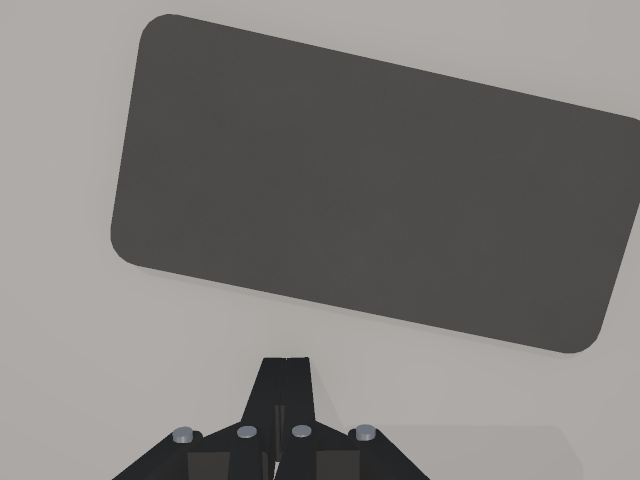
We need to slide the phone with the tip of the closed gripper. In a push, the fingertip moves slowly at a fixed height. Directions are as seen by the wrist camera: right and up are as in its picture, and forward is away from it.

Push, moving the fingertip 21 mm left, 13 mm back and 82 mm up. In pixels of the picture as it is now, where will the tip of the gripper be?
(215, 126)

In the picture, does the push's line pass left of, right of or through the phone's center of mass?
Left of it

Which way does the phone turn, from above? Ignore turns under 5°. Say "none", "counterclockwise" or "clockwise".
clockwise

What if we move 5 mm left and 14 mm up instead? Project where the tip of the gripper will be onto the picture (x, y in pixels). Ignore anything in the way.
(270, 339)
